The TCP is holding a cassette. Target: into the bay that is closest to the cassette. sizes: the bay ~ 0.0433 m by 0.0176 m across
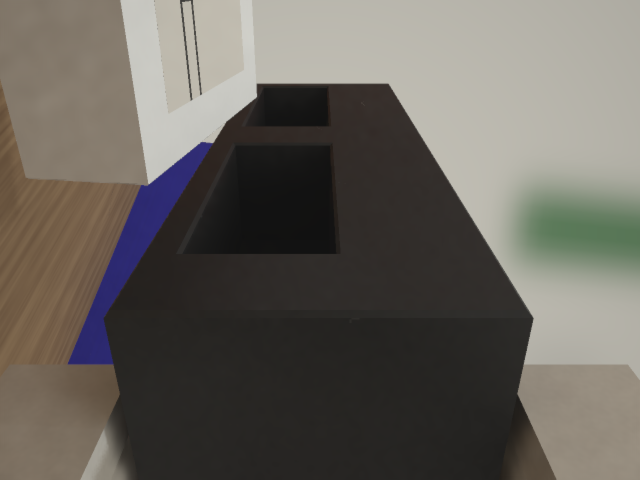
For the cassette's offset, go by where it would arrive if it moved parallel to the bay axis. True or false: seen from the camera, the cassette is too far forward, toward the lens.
True

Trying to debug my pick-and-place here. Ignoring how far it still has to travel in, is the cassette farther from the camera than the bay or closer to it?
Closer

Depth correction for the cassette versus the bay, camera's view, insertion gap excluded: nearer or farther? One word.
farther

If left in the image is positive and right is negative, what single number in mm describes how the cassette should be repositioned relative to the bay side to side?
-13.0 mm
